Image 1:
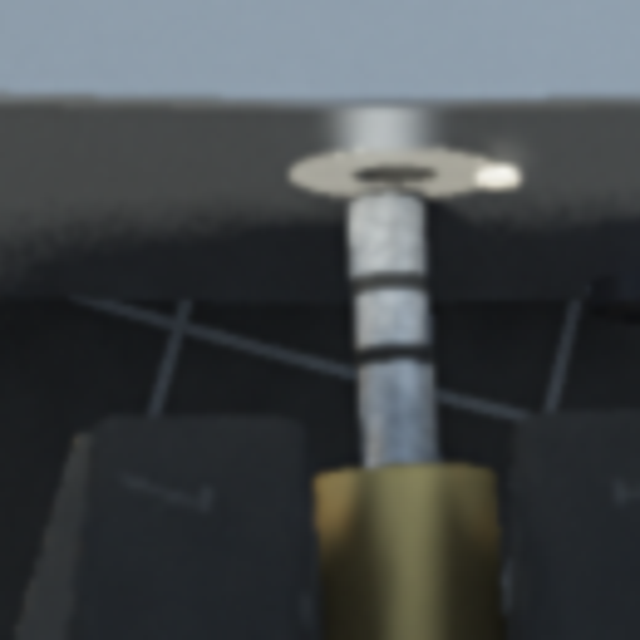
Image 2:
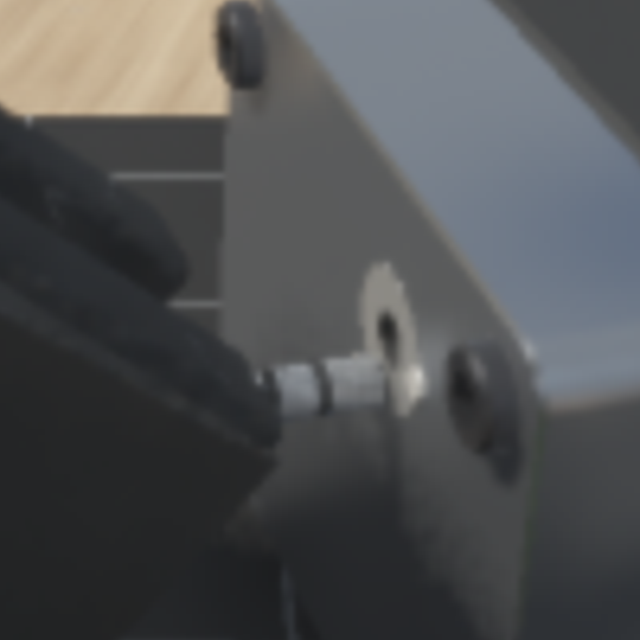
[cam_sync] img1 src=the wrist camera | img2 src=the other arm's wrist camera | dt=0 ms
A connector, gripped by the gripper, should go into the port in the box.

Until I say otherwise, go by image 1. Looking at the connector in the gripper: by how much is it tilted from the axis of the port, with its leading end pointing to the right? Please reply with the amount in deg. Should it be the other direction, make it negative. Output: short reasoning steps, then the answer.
Leading end at [384, 194]
20 mm back along its center line: [411, 605]
If it were straight, that would be at [397, 607]
The difference has a component of 14.4 px to the right
At about 22.11 px/mm, that's 14.4 / 22.11 = 0.7 mm
Its tail end leans asin(0.7 / 20) = 2° that way, so its leading end points to the left
So: -2

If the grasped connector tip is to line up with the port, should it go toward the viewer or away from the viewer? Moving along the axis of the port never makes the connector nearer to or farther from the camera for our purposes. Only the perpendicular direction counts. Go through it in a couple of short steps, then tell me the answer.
Image 1: leading end at [384, 194], port at [395, 174]
Image 2: leading end at [381, 379], port at [390, 339]
Let g be the gap along the axis, d the offset away from image 1's camera, and s the offset to the right in image 1
s ≈ -0.5 mm
In image 1 it looks 1.0 mm out along the axis: 0.97 g + 0.23 d = 1.0
In image 2 it looks 2.5 mm across the axis (down is positive): 0.81 d + 0.59 s = 2.5
Solving: g = 0.2 mm, d = 3.5 mm
So: toward

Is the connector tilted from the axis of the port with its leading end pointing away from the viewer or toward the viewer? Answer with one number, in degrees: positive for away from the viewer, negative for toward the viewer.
+3
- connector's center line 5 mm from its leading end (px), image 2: [311, 390]
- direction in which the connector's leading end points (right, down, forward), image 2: [0.96, -0.09, 0.27]
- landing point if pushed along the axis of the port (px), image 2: [385, 379]
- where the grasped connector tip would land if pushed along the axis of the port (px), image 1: [384, 190]
